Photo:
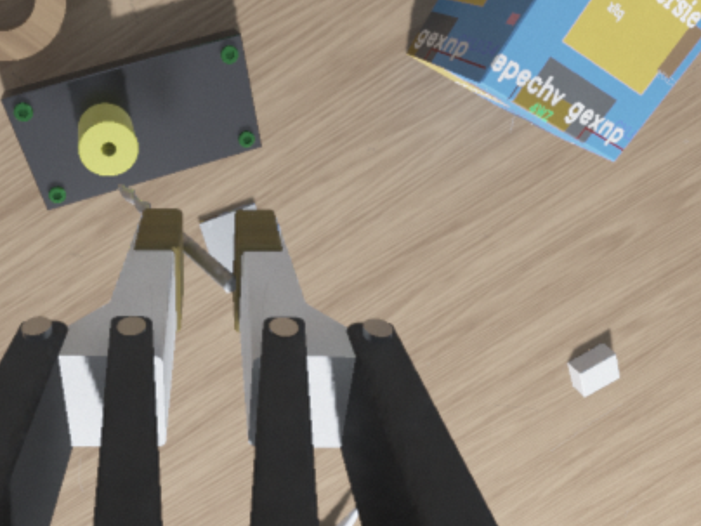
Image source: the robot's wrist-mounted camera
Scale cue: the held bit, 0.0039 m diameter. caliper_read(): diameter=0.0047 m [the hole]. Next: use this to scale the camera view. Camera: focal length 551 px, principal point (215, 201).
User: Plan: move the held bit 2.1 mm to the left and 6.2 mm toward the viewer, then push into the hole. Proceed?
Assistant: Not yet. Tilt the held bit's rear end 20° to the left, pivoting on its leading end. Then make that move, and slide it straight in.
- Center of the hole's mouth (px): (108, 149)
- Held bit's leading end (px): (122, 188)
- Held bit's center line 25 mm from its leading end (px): (163, 224)
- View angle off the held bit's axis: 34°
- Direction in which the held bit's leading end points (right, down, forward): [-0.55, -0.39, 0.74]
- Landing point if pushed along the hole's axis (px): (118, 166)
